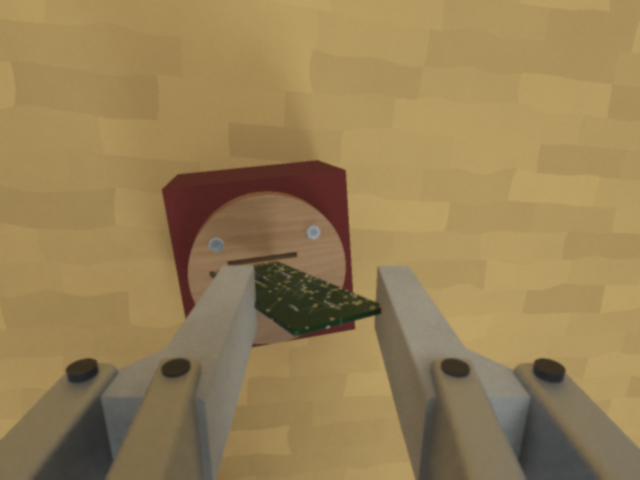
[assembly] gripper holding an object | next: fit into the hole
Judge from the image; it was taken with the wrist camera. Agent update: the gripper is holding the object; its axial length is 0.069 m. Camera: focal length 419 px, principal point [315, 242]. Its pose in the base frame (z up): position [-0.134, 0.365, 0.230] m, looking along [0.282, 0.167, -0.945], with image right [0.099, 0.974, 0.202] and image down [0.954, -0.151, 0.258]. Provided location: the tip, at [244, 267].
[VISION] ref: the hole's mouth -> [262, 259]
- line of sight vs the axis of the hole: 18 degrees
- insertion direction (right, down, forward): [-0.20, -0.26, 0.94]
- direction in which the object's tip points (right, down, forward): [-0.50, -0.14, 0.85]
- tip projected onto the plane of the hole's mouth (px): [243, 262]

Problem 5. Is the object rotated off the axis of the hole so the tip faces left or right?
left

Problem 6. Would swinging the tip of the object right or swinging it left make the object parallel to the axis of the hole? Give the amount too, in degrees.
right, 19 degrees

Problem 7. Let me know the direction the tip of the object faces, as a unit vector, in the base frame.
[0.06, -0.33, -0.94]

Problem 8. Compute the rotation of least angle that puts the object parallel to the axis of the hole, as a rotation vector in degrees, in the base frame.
[19, 3, 0]

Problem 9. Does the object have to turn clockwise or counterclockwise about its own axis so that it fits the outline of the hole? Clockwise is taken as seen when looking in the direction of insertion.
counterclockwise

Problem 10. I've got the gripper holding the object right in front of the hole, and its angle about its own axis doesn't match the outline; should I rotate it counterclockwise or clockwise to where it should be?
Rotate it 4° counterclockwise.

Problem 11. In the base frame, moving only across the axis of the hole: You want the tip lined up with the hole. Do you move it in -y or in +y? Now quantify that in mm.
+y, 7.8 mm

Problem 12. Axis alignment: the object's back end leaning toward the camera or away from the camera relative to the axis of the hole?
toward

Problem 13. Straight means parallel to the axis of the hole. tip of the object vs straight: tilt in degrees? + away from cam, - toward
+2°

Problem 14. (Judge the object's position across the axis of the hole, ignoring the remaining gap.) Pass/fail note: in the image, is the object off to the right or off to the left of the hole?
Off to the left

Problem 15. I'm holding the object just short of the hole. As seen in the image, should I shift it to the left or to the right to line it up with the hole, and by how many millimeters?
To the right, 7.8 mm
